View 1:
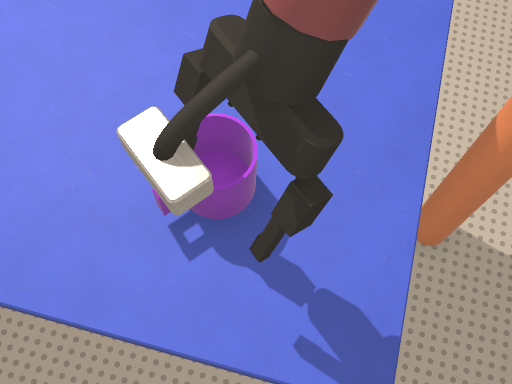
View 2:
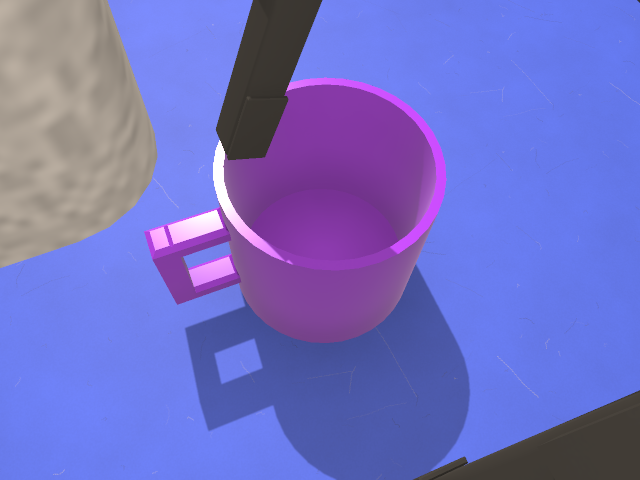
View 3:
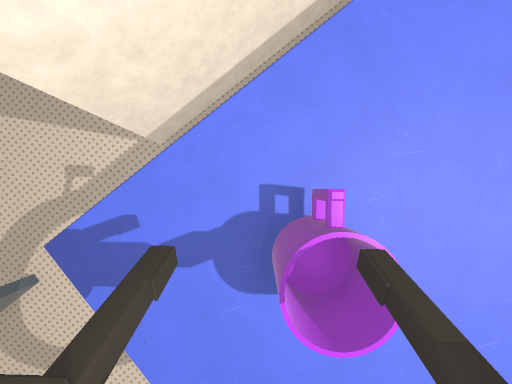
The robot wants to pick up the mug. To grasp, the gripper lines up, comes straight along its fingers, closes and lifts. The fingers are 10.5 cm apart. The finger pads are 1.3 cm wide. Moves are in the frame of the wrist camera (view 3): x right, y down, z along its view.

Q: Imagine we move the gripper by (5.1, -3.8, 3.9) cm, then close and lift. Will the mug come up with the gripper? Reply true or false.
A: true
